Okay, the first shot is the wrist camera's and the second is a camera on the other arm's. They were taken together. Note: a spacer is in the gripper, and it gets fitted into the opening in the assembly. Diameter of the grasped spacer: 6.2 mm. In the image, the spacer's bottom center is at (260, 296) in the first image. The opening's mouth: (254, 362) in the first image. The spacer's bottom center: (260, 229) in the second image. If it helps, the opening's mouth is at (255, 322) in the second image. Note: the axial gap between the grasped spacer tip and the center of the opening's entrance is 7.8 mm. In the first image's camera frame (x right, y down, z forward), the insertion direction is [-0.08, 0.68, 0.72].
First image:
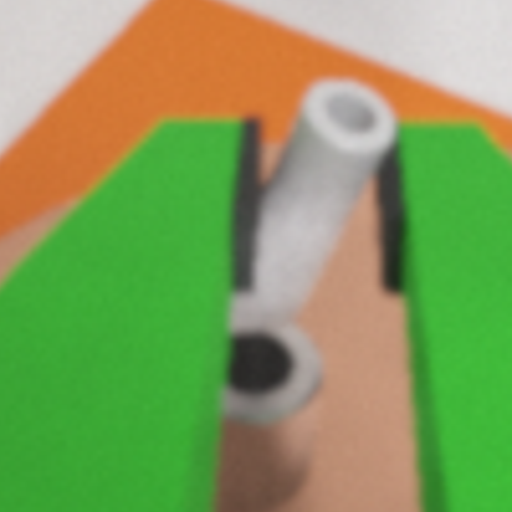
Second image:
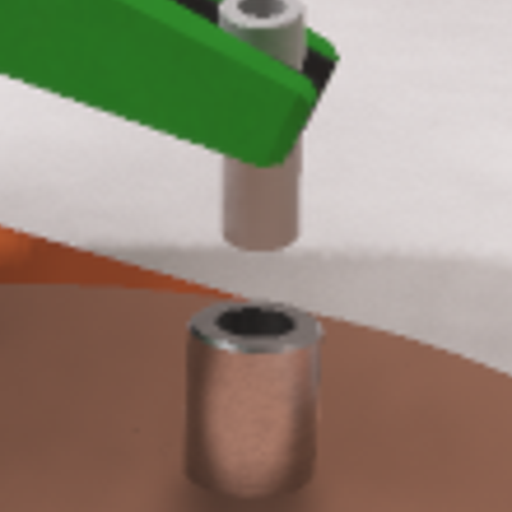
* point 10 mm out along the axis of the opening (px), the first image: (262, 276)
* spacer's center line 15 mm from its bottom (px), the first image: (328, 158)
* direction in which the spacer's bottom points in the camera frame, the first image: [-0.32, 0.65, 0.69]
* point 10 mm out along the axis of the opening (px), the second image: (261, 202)
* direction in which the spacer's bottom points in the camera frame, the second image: [-0.05, 0.82, 0.57]
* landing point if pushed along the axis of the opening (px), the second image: (256, 322)
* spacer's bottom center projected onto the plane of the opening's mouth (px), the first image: (254, 362)
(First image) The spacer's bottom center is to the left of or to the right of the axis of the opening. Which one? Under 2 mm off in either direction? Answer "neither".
neither
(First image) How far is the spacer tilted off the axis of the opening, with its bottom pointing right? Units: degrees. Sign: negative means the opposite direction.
-14
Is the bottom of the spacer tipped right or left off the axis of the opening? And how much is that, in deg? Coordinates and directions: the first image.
left, 14°
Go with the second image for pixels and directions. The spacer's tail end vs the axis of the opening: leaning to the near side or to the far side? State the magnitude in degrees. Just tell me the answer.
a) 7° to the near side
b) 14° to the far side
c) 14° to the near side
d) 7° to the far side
c
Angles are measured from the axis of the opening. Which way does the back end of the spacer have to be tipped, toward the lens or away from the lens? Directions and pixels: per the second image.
Away from the lens
